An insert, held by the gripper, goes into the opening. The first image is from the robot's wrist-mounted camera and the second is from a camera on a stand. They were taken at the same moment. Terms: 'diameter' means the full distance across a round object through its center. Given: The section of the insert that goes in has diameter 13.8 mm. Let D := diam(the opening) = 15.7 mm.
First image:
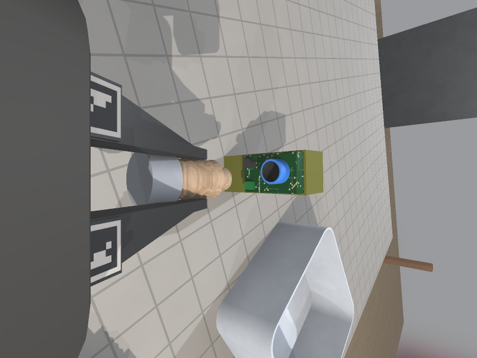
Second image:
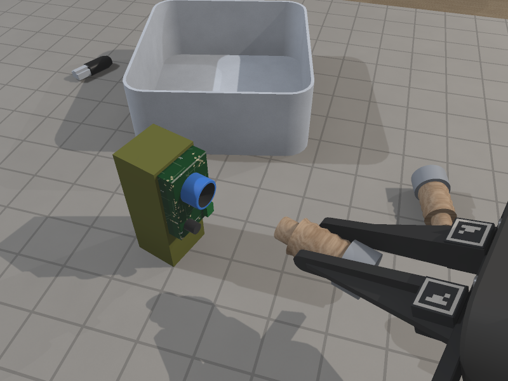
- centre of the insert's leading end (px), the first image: [224, 178]
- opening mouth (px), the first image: [270, 171]
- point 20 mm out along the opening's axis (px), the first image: [254, 171]
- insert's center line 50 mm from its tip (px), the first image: [147, 178]
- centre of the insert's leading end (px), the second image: [280, 227]
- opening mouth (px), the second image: [206, 195]
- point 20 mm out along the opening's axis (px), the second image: [234, 209]
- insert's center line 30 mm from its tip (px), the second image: [328, 253]
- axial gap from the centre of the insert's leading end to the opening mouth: 47.6 mm
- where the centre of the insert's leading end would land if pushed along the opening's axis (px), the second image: [211, 193]
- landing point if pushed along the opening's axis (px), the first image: [268, 176]

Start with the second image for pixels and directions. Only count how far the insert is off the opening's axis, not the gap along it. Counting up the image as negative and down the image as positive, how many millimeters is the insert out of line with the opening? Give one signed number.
-2.3 mm

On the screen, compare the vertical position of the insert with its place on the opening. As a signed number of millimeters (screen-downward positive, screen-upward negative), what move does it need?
+2.3 mm

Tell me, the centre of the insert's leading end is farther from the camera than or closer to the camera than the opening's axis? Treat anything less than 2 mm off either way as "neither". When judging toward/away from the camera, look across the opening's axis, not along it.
farther

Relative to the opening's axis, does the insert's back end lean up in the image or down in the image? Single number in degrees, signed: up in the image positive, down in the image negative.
-3

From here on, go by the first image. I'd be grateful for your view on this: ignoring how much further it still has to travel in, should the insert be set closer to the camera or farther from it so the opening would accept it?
closer

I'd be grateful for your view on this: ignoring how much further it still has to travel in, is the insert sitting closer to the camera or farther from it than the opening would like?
farther
